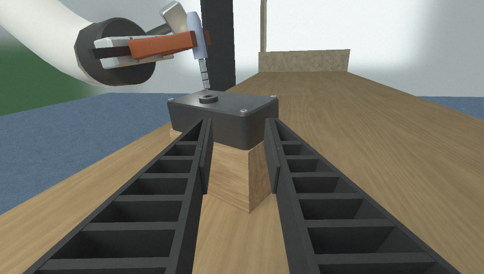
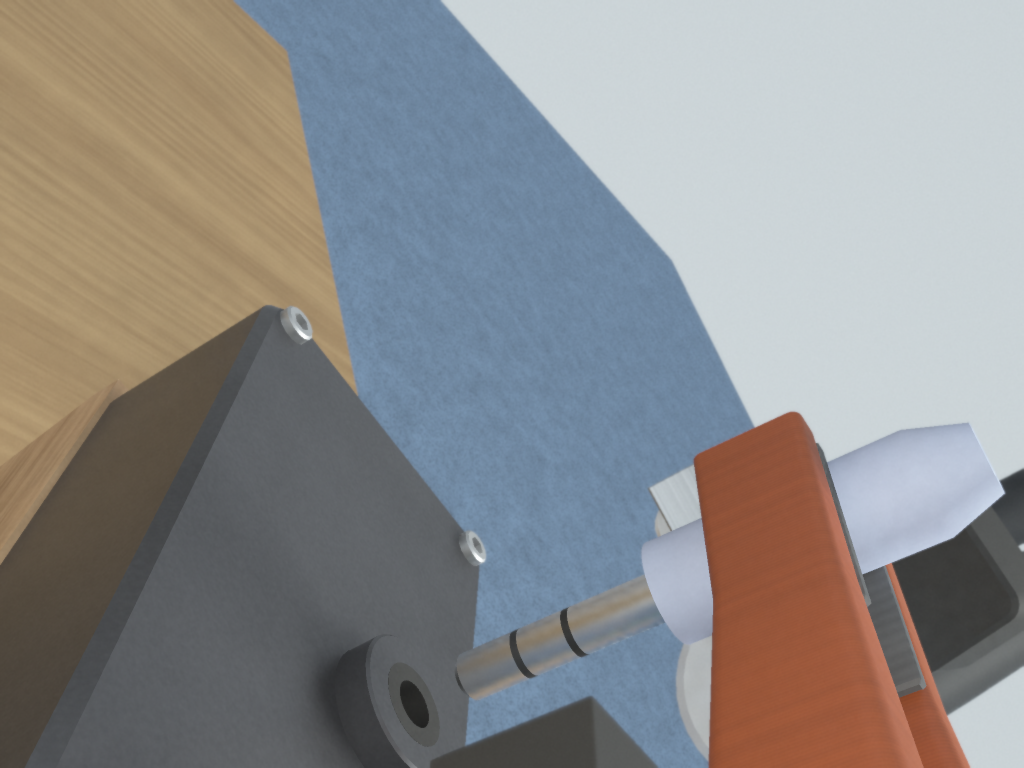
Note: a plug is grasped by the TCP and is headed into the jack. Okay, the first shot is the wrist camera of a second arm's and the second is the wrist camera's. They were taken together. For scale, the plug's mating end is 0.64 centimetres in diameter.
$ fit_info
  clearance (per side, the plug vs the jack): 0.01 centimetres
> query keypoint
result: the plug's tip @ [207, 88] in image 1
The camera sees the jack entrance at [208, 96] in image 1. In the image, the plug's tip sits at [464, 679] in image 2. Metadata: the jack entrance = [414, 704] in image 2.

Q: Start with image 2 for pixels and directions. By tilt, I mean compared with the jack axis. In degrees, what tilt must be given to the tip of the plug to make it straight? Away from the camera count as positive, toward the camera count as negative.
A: -3.1°
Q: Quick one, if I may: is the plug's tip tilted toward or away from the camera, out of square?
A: Away
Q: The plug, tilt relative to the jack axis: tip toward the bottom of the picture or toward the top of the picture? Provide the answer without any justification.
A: up
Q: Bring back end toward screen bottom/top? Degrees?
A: Toward screen top, 3.0°
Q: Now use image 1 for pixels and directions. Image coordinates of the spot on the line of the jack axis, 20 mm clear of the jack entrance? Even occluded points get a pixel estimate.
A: [205, 77]
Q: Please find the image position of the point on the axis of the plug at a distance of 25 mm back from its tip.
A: [202, 63]
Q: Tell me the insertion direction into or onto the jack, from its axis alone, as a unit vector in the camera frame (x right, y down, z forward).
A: [0.08, 0.91, 0.42]
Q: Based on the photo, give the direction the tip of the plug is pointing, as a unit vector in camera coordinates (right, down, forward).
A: [0.14, 0.91, 0.38]
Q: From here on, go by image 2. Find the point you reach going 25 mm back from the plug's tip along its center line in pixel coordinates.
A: [632, 607]
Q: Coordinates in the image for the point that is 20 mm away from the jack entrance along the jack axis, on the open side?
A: [542, 640]
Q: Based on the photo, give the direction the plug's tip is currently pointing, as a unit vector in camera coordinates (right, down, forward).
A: [-0.84, 0.43, 0.32]
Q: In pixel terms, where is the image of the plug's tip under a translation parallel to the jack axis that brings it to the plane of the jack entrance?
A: [414, 703]
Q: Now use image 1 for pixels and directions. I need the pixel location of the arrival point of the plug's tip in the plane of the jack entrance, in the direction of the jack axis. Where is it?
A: [208, 96]
